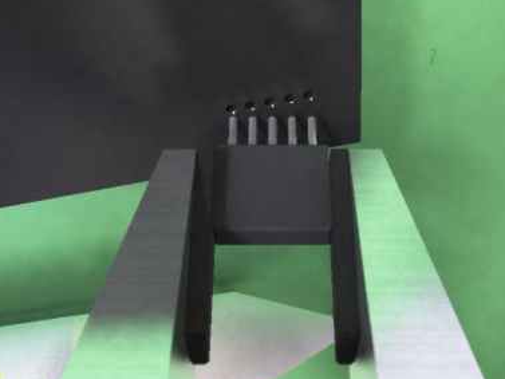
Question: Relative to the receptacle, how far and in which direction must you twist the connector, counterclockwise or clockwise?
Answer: Twist it 4° counterclockwise.
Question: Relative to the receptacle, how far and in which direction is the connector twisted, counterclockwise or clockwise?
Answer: It's twisted 4° clockwise.
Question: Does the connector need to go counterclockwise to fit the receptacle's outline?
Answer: Yes
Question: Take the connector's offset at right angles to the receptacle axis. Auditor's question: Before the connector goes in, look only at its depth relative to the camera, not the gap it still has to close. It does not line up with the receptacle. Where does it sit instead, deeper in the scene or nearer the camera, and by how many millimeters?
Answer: Deeper in the scene, 2 mm
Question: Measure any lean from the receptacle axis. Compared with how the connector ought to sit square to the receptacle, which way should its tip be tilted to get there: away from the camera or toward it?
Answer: Away from the camera
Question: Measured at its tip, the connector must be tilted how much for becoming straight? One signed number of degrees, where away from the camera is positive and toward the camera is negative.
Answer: +6°
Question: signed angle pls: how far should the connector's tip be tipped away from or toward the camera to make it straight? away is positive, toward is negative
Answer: +6°
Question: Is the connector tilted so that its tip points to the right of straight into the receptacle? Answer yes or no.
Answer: yes
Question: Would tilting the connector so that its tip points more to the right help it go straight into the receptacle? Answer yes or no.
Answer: no
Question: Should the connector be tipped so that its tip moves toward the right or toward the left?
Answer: Its tip should move toward the left.
